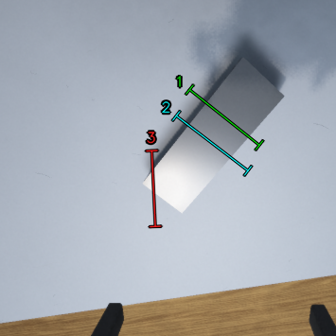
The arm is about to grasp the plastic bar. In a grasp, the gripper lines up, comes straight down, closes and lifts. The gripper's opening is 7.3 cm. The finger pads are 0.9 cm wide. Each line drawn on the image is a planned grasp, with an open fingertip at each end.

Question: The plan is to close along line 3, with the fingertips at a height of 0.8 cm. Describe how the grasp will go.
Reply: A finger catches its edge, and pushes it aside.
